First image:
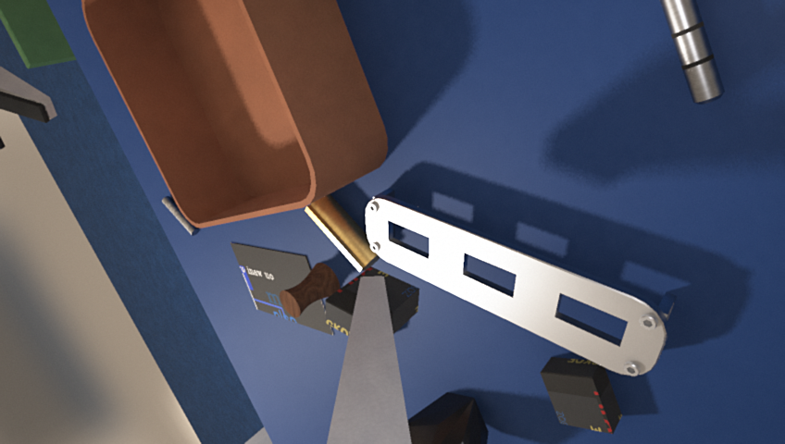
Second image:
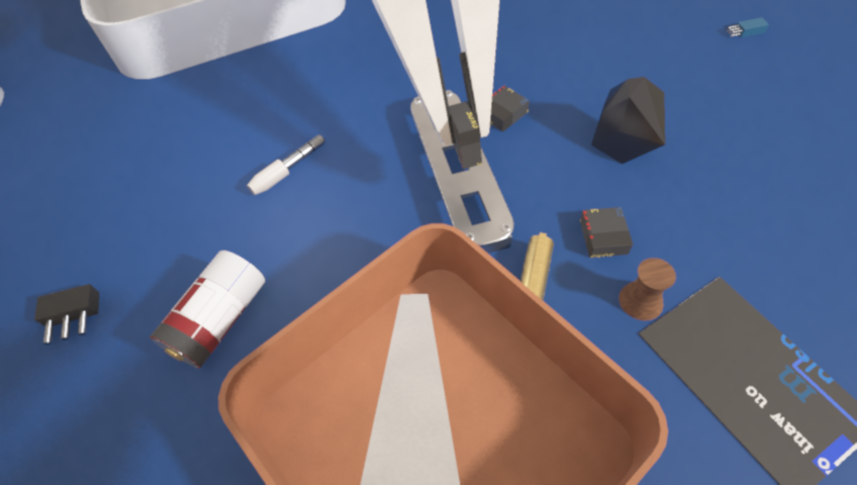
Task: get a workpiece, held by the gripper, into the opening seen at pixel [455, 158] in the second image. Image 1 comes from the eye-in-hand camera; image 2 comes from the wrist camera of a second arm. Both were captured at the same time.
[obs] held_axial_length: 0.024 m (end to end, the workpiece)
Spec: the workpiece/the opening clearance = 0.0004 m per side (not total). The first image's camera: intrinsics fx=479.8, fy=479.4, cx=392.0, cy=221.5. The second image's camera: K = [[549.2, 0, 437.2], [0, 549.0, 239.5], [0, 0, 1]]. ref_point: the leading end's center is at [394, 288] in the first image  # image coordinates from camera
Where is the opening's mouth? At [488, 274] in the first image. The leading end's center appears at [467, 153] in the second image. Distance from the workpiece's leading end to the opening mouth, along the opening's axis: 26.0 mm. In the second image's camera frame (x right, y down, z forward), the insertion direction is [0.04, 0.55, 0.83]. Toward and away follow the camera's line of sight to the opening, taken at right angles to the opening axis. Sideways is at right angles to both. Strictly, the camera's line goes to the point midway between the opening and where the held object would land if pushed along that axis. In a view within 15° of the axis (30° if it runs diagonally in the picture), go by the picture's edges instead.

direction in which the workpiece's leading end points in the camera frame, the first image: [0.58, -0.38, 0.72]
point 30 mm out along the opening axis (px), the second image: [454, 118]
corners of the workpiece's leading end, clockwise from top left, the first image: [371, 265], [420, 288], [418, 311], [371, 288]
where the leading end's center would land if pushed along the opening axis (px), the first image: [438, 253]
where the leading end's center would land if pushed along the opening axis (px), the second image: [467, 186]

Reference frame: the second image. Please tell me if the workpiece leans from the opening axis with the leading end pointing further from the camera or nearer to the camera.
nearer

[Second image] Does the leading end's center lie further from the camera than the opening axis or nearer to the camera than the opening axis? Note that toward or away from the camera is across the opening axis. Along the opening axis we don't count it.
nearer

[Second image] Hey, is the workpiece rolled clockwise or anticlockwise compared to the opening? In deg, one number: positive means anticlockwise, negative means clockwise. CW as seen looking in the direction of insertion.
-1
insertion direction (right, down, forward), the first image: [0.64, -0.42, 0.64]
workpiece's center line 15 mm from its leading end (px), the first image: [367, 310]
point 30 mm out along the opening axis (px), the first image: [438, 321]
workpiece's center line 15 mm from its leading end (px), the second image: [464, 130]
